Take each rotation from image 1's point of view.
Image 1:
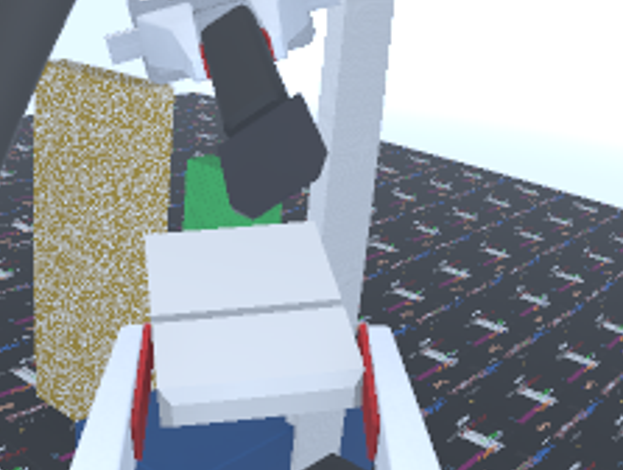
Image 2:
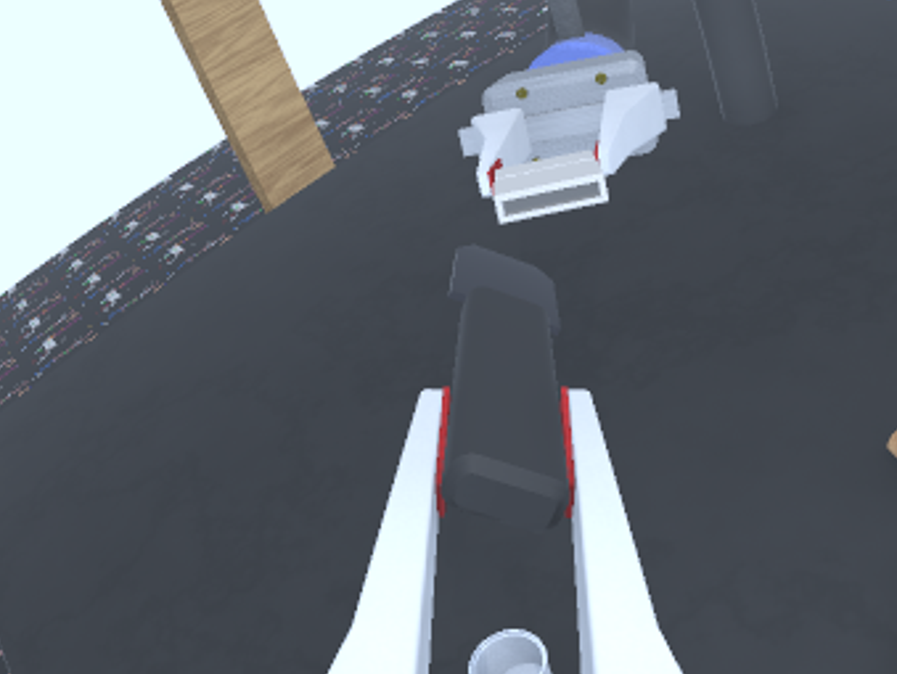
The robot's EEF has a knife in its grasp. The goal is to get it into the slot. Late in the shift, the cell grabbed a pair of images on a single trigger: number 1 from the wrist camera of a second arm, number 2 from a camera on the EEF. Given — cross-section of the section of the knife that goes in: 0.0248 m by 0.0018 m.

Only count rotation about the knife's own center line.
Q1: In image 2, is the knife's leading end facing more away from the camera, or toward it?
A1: Away

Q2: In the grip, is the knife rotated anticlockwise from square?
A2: Yes

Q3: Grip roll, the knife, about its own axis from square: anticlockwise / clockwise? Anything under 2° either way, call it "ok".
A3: Anticlockwise
